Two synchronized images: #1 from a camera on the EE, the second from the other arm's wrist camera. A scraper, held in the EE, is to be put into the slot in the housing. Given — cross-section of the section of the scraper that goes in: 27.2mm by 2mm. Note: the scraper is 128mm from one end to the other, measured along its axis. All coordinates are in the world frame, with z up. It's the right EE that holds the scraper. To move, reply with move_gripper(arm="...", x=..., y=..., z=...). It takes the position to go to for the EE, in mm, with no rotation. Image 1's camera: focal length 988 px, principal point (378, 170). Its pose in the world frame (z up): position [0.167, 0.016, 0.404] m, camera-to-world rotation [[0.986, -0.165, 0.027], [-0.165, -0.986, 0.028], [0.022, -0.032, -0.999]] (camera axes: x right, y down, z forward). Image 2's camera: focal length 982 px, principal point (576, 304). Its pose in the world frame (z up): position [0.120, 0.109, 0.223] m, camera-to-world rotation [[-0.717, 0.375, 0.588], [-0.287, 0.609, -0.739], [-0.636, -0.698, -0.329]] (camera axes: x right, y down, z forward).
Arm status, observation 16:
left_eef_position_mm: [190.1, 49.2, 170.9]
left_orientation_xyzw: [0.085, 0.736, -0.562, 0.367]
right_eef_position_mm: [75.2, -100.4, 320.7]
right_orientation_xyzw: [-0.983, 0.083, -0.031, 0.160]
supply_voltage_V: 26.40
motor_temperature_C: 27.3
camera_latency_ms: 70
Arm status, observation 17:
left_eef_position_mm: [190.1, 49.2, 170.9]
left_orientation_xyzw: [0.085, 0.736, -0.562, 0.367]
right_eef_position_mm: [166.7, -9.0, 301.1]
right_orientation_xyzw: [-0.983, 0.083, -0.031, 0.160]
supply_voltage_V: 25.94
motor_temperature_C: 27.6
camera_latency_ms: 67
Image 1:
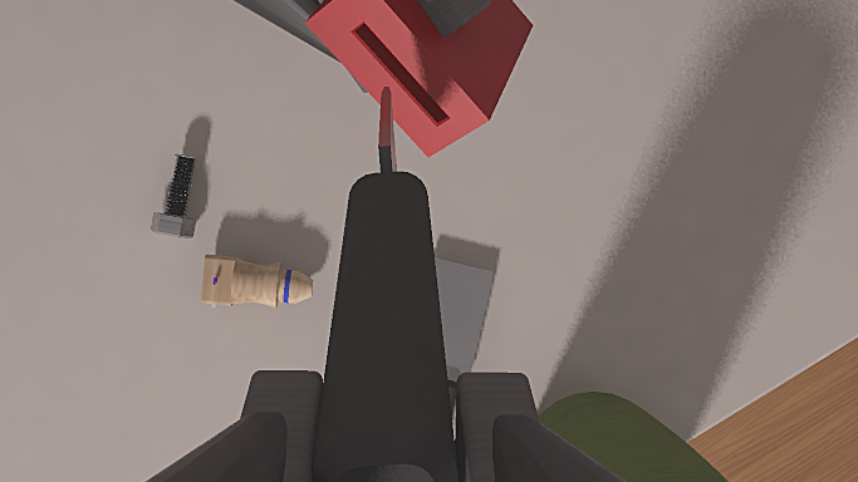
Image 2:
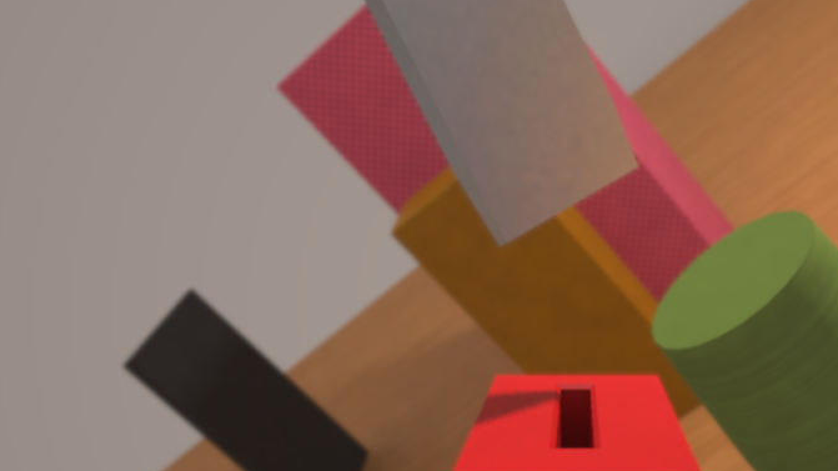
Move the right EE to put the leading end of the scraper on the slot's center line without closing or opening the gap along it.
move_gripper(arm="right", x=163.1, y=-3.6, z=302.8)
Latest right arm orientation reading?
[-0.983, 0.083, -0.031, 0.160]
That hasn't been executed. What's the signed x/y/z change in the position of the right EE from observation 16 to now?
[91.5, 91.4, -19.6]
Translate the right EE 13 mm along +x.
move_gripper(arm="right", x=179.7, y=-9.0, z=301.1)
